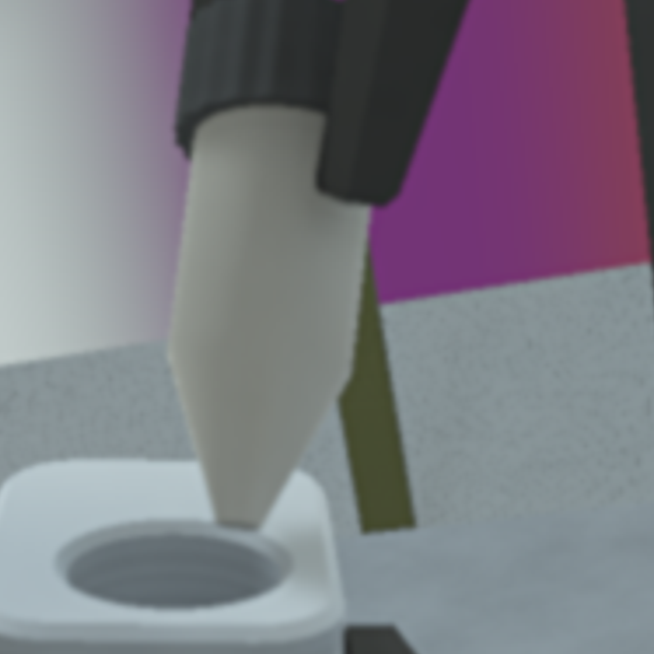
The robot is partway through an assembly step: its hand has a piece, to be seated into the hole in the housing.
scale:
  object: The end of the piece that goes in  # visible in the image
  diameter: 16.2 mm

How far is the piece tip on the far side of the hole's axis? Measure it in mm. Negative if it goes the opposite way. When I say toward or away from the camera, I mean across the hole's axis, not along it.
1.2

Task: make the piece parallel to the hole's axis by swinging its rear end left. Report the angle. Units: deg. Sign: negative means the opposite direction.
6.3

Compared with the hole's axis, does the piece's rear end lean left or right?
Right

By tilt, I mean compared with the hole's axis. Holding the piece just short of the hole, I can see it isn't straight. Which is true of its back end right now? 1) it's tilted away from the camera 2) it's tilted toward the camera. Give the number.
1
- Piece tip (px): (238, 525)
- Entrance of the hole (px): (173, 561)
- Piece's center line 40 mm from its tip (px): (292, 88)
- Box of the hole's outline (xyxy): [66, 523, 280, 604]
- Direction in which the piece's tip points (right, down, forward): [-0.13, 0.99, -0.11]
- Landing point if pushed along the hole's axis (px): (237, 557)
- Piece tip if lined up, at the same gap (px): (173, 530)
